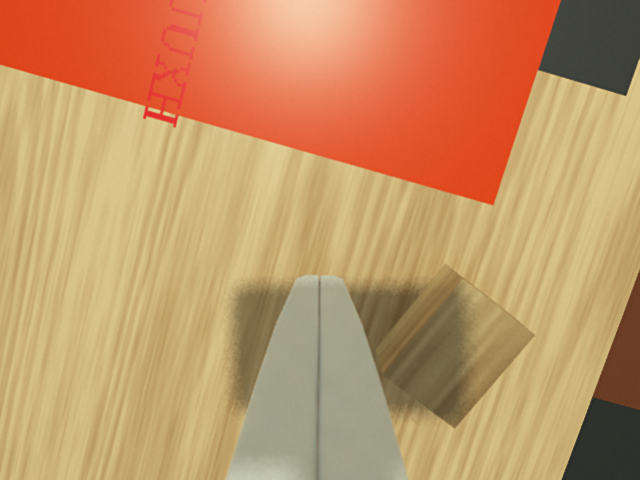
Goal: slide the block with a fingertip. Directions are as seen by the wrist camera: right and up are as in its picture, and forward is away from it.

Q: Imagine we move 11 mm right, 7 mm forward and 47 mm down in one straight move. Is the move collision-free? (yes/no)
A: yes
